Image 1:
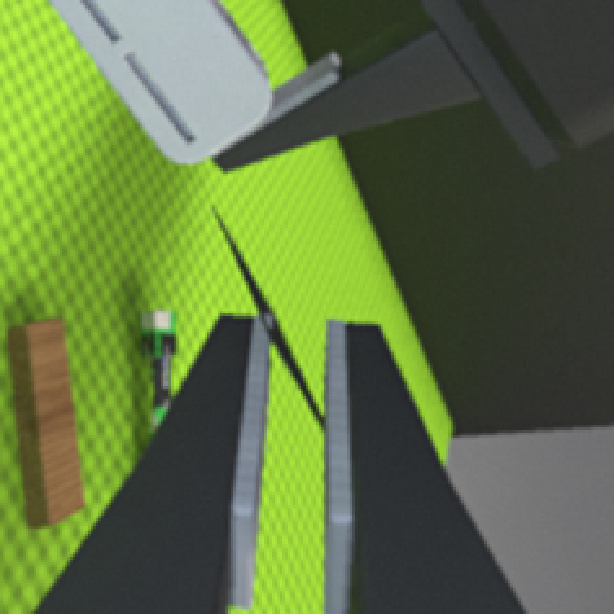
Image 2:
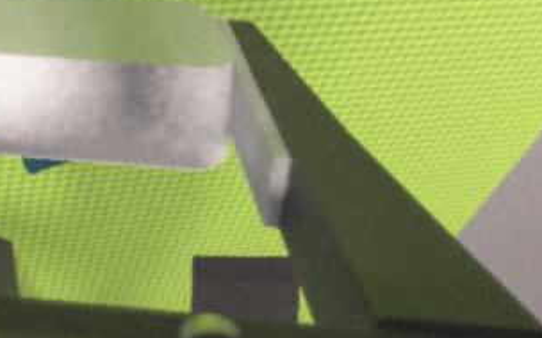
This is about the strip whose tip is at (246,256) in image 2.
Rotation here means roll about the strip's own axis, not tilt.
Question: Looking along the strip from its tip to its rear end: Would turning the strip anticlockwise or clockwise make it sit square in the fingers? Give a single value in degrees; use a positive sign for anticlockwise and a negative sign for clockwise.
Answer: 30
